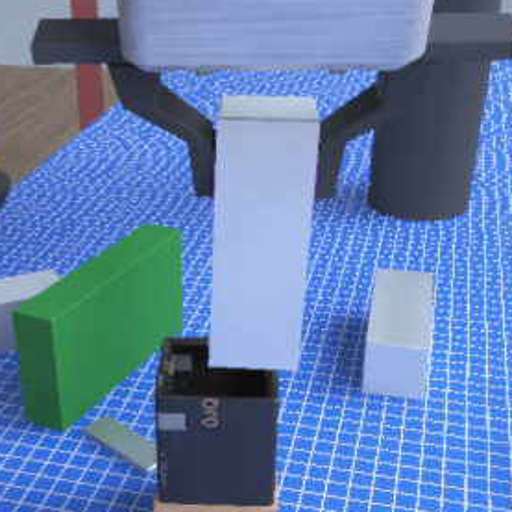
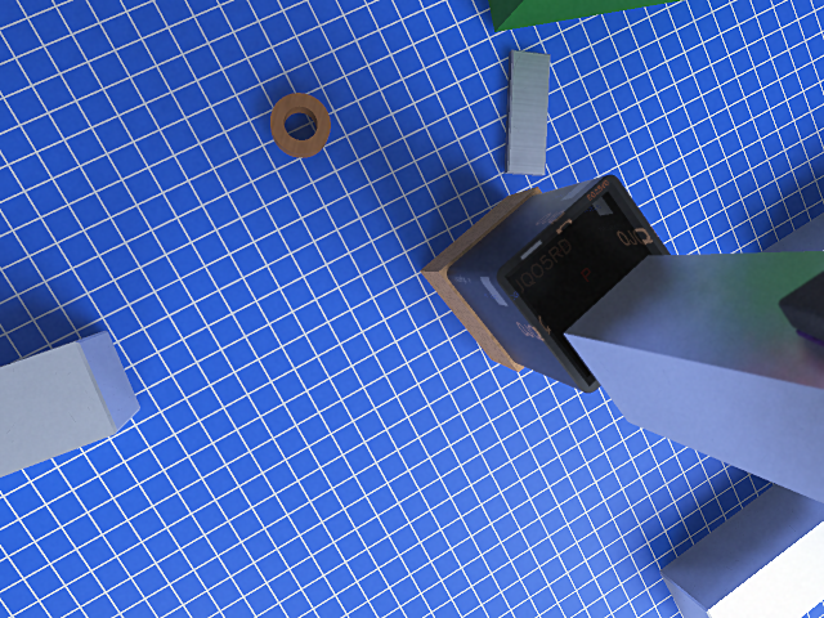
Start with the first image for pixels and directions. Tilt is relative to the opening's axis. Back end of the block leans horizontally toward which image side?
Right
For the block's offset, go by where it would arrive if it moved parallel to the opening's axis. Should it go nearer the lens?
No
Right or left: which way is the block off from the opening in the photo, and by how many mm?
Right, 12.3 mm
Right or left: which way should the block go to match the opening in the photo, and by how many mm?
Left, 12.3 mm
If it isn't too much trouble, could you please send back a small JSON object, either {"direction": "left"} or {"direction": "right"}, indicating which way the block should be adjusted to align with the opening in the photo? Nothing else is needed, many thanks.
{"direction": "left"}
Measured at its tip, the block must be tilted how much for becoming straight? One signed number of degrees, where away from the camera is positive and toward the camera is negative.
+2°
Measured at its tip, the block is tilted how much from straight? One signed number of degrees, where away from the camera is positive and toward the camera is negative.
-2°
